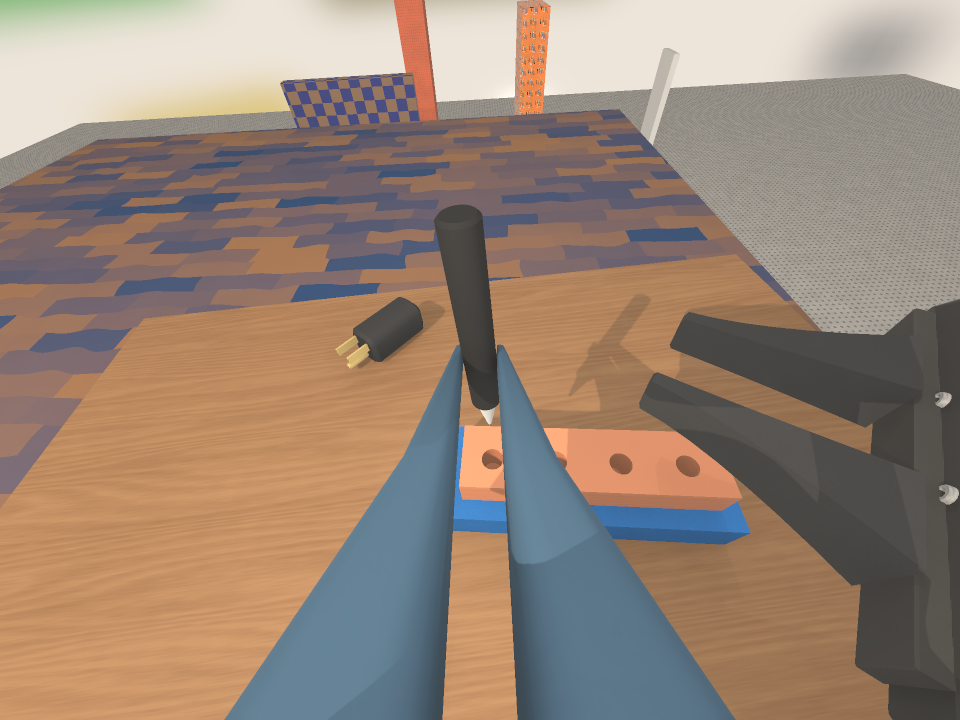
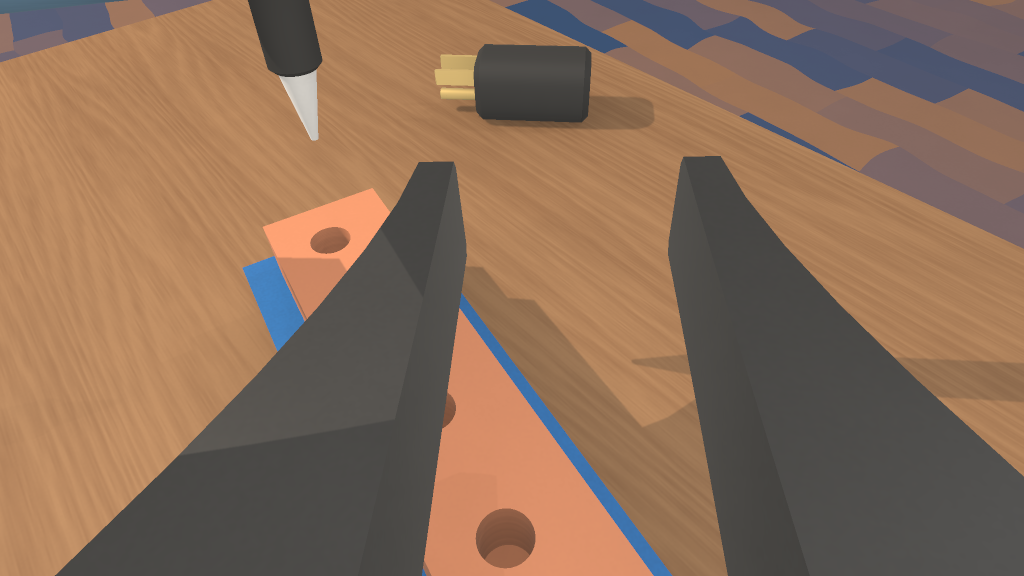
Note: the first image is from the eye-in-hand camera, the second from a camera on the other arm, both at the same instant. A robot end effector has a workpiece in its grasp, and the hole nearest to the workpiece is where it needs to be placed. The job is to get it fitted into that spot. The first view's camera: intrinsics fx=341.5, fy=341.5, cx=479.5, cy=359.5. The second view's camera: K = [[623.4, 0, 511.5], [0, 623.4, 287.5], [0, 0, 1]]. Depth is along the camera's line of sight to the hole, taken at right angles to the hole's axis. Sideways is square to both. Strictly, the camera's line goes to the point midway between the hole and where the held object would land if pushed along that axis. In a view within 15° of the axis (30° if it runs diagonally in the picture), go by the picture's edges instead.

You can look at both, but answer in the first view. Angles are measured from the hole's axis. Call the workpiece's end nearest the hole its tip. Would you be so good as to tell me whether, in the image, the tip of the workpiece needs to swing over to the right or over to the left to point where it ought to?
It needs to swing 3° over to the left.
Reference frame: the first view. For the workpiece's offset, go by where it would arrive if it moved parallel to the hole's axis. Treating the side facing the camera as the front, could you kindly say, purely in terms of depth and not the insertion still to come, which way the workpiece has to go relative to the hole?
Toward the front
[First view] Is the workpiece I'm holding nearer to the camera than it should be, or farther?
It's farther than it should be.
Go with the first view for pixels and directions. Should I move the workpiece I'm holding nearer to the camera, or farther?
I should move it nearer.
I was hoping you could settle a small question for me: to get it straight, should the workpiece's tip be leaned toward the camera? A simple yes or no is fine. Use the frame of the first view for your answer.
No
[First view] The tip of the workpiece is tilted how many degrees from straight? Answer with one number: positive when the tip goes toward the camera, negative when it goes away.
+3°
